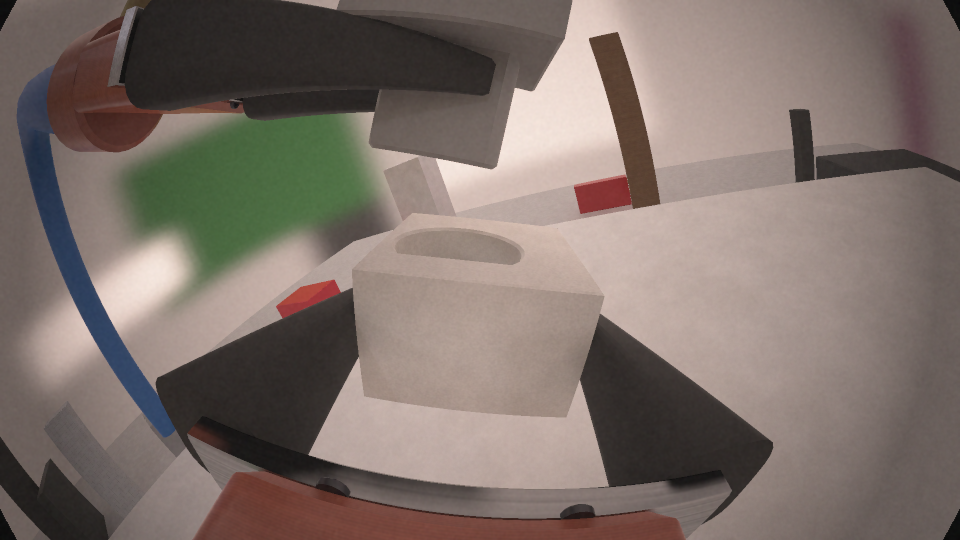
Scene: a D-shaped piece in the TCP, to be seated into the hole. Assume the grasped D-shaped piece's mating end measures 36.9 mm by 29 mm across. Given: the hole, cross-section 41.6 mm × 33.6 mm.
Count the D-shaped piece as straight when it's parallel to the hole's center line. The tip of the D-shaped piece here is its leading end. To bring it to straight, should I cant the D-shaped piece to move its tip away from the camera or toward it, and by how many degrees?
Tip away from the camera, 3°
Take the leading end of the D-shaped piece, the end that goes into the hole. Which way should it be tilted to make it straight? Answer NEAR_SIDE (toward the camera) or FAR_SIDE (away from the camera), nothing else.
FAR_SIDE
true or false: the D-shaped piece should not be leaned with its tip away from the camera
false
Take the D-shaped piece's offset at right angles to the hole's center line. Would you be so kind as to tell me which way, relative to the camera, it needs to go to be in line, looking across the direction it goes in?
Away from the camera
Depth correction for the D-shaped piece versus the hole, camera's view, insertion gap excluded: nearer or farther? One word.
farther
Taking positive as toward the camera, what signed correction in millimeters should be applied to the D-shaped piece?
-8 mm
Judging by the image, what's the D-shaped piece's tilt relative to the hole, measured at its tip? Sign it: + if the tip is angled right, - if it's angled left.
-7°
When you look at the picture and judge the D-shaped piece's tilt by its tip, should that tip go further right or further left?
The tip should go further right.
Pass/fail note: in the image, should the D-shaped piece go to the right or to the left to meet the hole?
To the right
